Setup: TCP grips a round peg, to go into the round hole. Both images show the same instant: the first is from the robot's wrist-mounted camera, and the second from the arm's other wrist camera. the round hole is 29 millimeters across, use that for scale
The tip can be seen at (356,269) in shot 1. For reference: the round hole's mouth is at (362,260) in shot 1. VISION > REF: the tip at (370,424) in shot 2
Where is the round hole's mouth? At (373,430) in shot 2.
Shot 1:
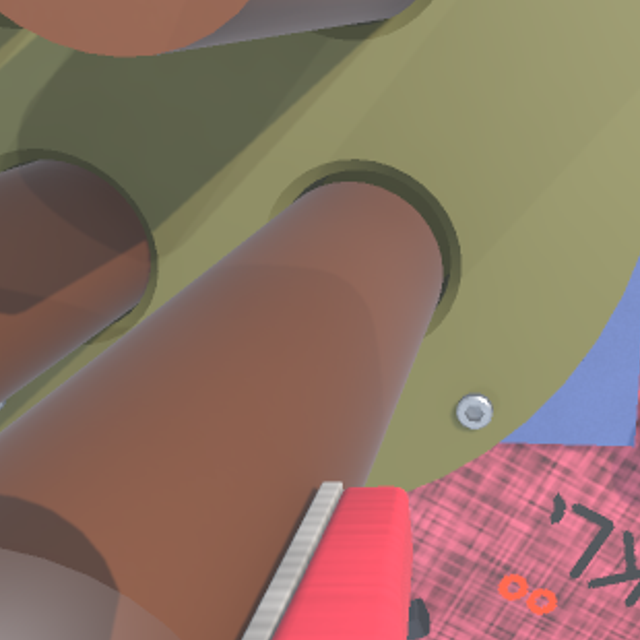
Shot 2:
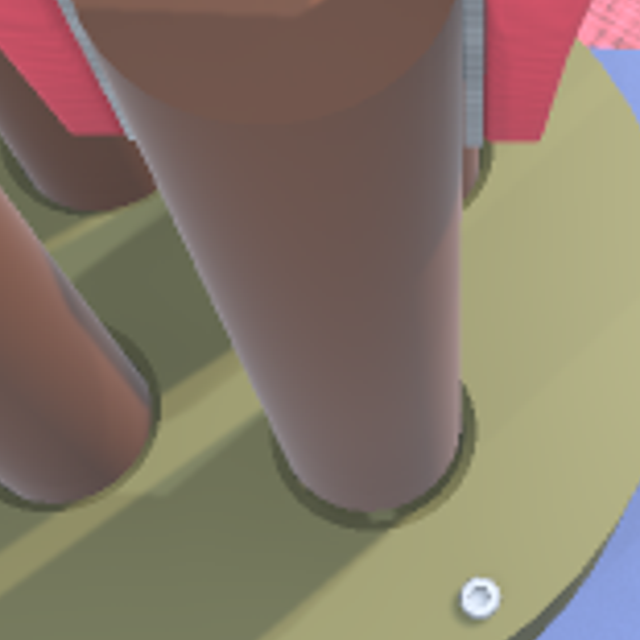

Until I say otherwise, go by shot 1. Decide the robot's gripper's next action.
It's lined up and straight, so slide it straight in.
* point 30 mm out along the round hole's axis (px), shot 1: (320,315)
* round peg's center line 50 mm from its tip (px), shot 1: (274,380)
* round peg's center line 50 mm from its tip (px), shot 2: (341,294)
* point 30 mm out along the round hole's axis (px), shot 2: (357,364)
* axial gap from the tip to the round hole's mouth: 4.1 mm
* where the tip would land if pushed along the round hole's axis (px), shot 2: (372,432)
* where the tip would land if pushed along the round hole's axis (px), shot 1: (361,262)
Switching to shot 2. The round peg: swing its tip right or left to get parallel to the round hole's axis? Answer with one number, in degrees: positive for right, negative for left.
0.6
